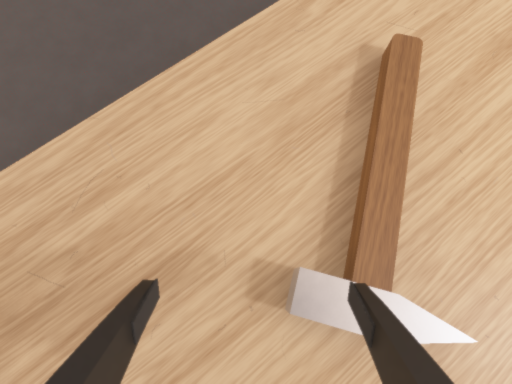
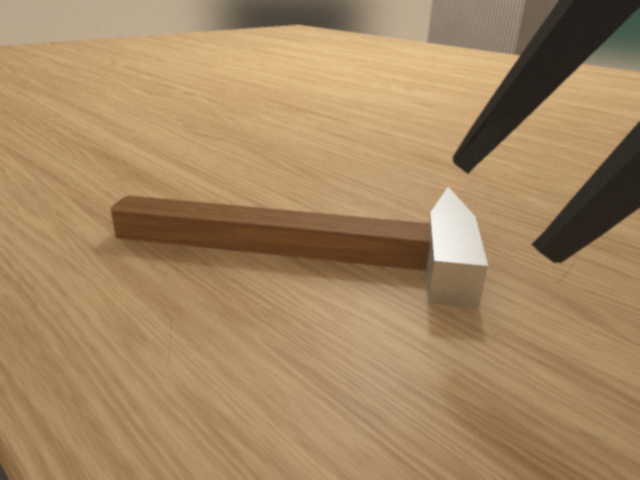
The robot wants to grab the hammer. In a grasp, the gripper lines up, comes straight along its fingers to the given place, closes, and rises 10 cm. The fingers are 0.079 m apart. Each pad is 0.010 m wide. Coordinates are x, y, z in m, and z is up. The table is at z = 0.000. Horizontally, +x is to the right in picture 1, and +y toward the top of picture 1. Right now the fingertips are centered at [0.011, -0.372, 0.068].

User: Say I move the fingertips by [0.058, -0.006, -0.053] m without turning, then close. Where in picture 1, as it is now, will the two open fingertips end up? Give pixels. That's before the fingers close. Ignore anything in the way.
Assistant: [285, 296] and [419, 298]

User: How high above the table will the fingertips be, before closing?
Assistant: 0.015 m

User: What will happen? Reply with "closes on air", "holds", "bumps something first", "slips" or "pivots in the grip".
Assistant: bumps something first
